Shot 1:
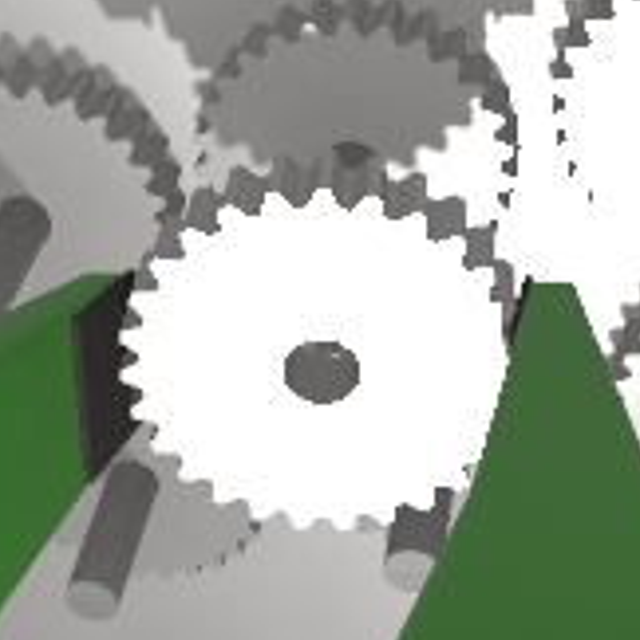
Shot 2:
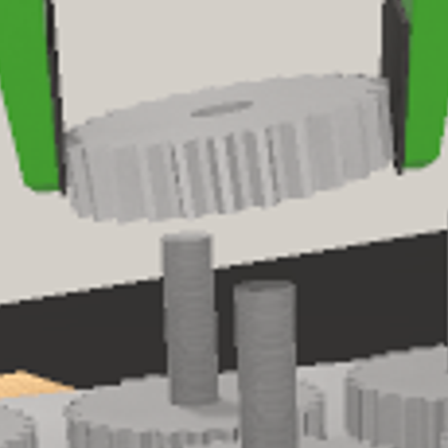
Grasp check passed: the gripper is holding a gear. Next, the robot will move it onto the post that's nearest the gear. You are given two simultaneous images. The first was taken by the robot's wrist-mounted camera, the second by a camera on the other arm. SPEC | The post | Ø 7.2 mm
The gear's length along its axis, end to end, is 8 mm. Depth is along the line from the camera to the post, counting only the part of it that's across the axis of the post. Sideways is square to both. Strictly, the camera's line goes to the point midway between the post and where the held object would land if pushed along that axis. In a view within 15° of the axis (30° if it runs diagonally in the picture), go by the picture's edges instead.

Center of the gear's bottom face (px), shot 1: (326, 325)
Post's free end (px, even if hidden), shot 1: (317, 280)
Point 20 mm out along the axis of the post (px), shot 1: (281, 399)
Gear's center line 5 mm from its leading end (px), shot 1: (323, 354)
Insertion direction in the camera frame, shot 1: [-0.01, -0.64, 0.76]
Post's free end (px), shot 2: (263, 285)
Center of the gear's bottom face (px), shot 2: (232, 180)
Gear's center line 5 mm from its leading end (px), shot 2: (225, 135)
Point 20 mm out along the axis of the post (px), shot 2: (257, 109)
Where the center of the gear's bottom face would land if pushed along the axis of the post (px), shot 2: (237, 292)
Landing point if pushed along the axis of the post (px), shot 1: (347, 253)
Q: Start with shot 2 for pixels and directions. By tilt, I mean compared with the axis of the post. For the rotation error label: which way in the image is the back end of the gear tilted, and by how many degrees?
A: Left, 6°
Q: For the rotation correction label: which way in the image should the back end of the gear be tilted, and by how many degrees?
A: Right, 6°
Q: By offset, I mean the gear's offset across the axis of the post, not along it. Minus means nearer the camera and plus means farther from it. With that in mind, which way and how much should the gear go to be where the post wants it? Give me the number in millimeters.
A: +3.7 mm
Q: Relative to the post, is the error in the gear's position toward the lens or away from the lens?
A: Toward the lens
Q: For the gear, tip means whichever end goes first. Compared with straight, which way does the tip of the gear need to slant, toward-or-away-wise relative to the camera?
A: Toward the camera
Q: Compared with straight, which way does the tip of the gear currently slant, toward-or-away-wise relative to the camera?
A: Away from the camera
